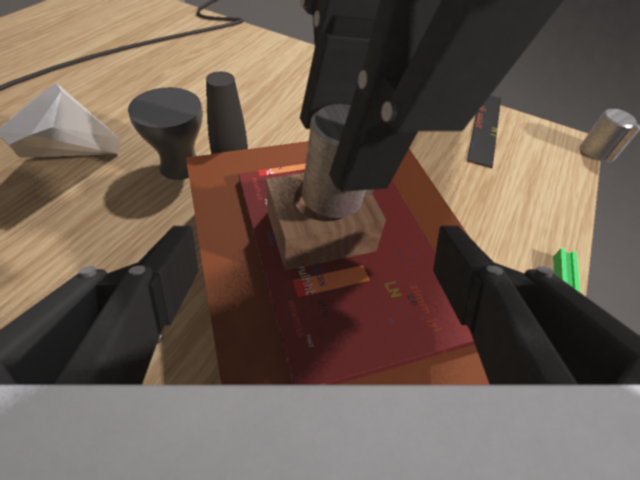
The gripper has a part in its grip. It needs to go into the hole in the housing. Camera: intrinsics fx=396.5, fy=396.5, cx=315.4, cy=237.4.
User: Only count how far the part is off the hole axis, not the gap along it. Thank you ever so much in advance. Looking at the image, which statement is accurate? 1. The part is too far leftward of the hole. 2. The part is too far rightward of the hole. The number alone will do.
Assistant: 2
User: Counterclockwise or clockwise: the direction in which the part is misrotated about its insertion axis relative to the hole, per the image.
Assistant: counterclockwise
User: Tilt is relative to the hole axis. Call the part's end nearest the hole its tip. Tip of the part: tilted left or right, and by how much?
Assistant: Left by 3°
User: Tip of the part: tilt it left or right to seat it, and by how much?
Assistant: Right by 3°
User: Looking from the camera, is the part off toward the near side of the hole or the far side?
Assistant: Near side
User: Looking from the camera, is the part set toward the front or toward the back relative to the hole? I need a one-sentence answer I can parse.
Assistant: It is set toward the front.
